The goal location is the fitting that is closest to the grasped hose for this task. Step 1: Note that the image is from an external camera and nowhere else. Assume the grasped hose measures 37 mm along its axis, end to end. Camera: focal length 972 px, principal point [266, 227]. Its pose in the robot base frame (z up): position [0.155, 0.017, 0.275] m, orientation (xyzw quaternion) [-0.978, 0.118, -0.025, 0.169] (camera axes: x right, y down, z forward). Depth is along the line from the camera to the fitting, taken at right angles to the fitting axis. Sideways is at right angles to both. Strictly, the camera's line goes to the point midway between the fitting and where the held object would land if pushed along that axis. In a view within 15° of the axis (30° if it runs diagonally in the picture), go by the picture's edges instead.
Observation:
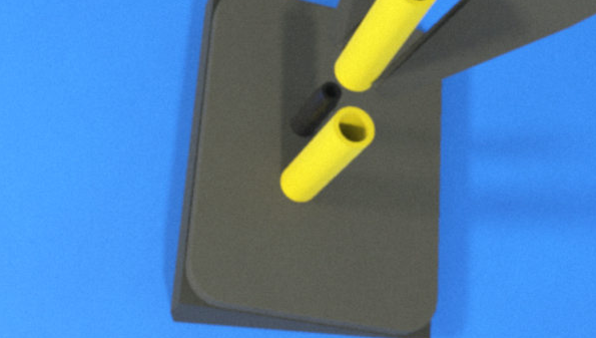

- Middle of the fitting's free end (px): [331, 91]
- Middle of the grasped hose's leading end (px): [354, 72]
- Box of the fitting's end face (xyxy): [321, 81, 341, 101]
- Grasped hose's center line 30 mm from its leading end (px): [403, 2]
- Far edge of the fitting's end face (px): [337, 84]
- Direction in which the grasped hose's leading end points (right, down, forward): [-0.25, 0.33, 0.91]
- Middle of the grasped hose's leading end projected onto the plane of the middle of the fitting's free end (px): [337, 92]

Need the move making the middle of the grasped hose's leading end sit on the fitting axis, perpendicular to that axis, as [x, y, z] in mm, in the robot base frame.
[-1.3, 0.4, 0.4]

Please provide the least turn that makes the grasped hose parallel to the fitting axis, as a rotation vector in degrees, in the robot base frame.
[2, 3, 0]

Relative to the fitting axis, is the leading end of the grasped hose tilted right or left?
Right

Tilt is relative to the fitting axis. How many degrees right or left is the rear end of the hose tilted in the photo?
3° left.

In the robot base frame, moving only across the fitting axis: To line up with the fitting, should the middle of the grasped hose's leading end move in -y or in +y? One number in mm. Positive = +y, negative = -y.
0.4

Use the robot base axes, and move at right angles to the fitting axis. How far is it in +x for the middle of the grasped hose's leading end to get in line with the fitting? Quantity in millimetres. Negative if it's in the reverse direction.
-1.3
